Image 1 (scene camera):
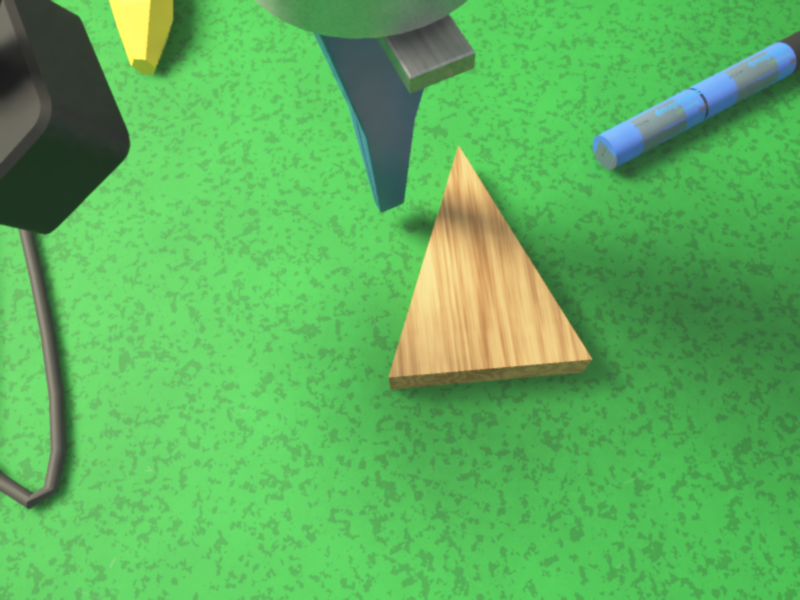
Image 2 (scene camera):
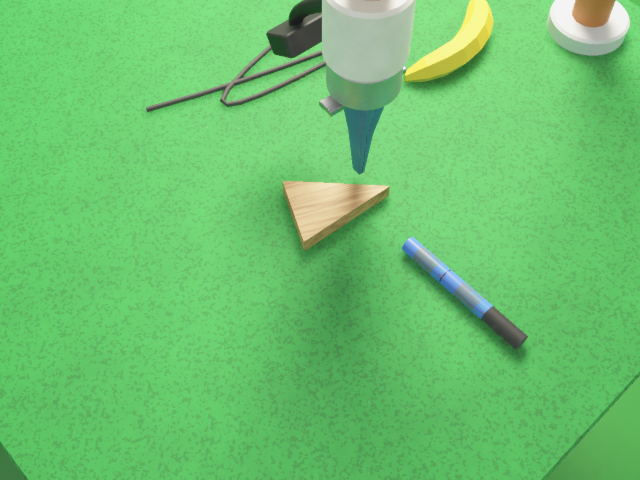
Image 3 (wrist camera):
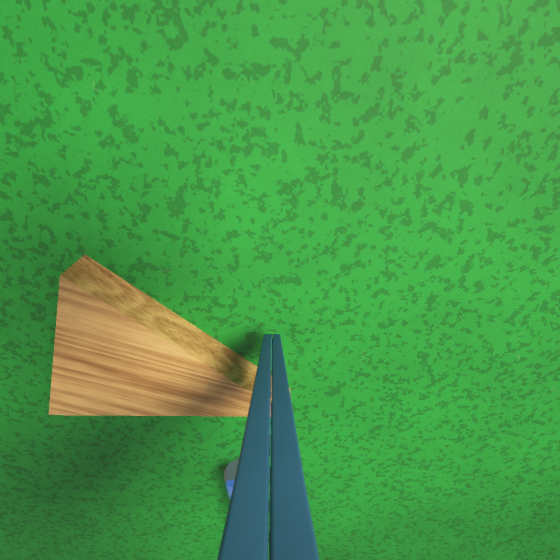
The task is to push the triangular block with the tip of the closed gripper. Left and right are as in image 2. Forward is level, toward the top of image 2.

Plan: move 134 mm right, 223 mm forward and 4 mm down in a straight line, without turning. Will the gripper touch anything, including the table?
Yes.
